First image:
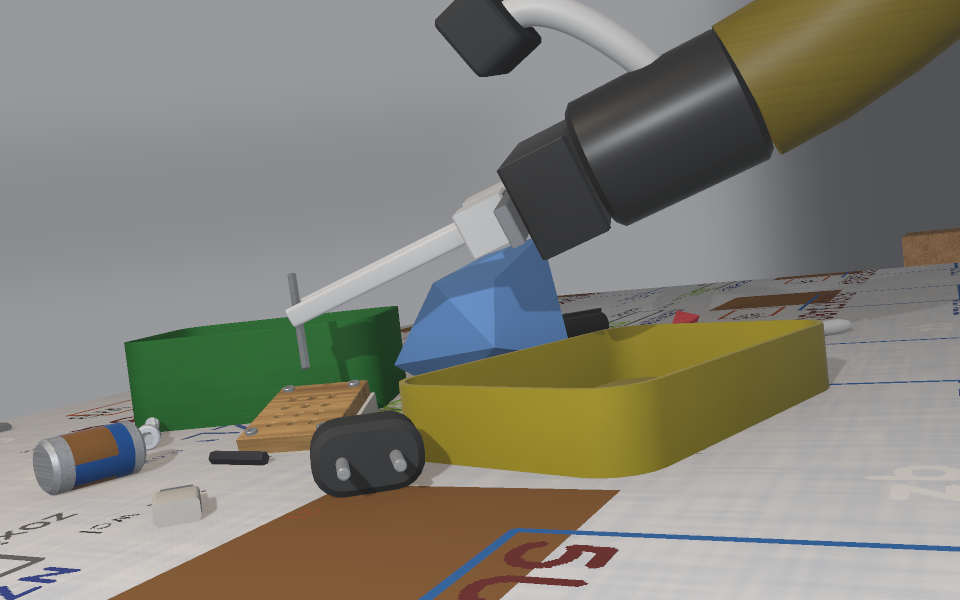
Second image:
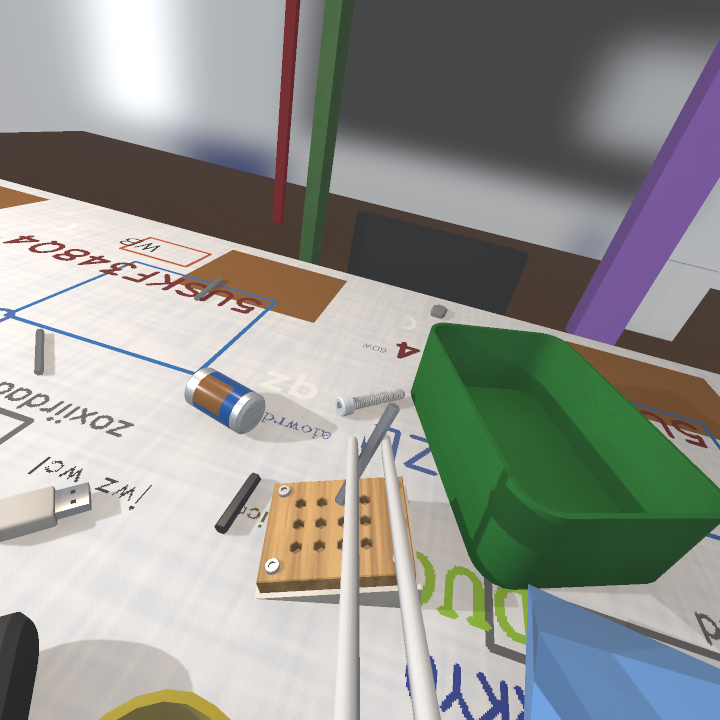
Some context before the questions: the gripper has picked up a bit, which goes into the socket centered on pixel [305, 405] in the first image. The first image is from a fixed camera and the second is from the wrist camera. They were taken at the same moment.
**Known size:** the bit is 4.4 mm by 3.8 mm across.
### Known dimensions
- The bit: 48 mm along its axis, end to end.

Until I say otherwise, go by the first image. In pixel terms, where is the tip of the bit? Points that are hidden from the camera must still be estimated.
[305, 368]
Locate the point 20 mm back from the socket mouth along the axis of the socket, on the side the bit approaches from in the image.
[297, 367]
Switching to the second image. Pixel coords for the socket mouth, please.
[343, 521]
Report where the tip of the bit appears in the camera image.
[339, 501]
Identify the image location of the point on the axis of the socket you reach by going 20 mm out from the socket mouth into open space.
[339, 490]
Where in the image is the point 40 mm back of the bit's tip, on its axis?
[385, 422]
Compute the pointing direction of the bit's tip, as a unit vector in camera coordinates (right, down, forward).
[-0.42, 0.83, 0.38]
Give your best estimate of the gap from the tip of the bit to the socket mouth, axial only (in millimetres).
19.1 mm
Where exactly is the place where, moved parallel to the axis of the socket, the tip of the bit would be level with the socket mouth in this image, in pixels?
[343, 530]
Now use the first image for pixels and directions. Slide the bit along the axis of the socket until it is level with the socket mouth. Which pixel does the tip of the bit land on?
[314, 405]
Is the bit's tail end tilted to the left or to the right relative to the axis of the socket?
right
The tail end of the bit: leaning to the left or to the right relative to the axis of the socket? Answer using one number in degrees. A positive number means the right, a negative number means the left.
4
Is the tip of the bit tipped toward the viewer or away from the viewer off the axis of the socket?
toward
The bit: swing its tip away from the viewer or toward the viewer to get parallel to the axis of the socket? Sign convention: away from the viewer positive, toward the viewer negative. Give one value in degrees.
29
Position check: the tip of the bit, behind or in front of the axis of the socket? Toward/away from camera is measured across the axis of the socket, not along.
in front
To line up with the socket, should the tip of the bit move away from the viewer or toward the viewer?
away
